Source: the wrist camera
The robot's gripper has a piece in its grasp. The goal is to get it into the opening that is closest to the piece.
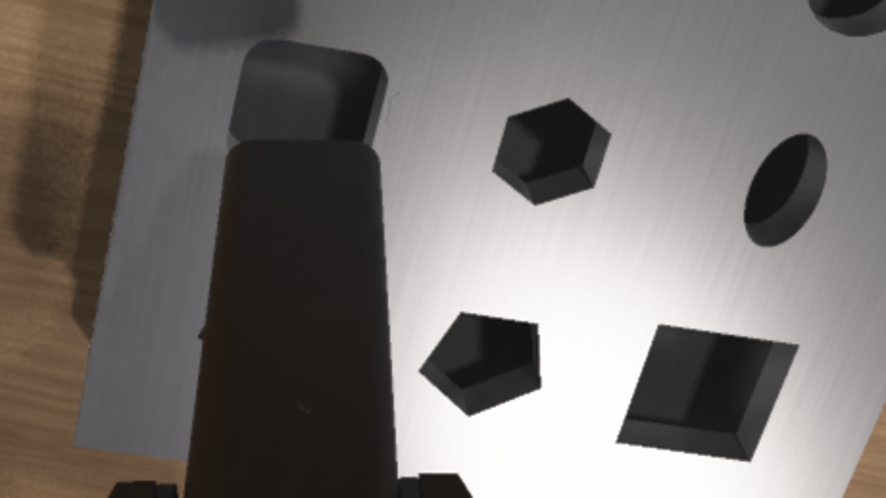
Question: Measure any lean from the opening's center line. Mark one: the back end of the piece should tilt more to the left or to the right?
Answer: right
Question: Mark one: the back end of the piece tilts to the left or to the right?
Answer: left
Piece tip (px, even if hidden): (303, 200)
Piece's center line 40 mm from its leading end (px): (294, 457)
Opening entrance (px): (306, 112)
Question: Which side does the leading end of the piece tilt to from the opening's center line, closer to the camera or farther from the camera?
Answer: Closer
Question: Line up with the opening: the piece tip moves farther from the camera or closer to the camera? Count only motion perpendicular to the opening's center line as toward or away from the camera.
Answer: Closer
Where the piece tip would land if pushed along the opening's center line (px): (295, 122)
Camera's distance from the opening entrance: 17.8 cm
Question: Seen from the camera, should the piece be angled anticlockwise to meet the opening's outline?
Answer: No
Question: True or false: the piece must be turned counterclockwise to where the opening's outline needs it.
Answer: False
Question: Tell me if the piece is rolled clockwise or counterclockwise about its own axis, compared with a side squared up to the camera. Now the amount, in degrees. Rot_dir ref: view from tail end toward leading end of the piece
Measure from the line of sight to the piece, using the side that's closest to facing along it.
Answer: Counterclockwise, 2°
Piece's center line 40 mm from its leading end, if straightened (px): (323, 420)
